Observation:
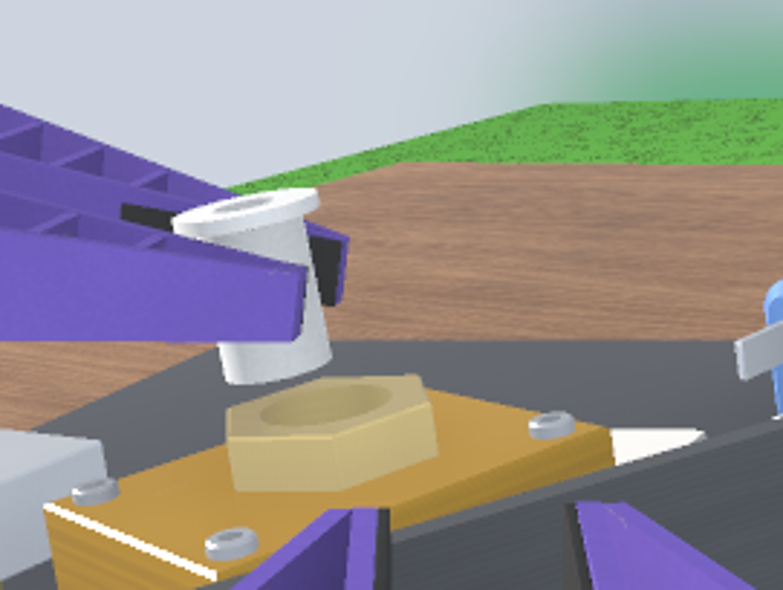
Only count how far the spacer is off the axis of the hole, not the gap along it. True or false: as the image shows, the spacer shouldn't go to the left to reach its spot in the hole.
True
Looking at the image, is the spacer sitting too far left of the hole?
Yes
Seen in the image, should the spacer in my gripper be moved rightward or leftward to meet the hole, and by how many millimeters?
Rightward, 5 mm
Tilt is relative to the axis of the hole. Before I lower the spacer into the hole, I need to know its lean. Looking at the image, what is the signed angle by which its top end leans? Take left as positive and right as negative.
2.3°
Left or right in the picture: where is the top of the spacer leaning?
Left
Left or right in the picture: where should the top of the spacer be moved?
Right
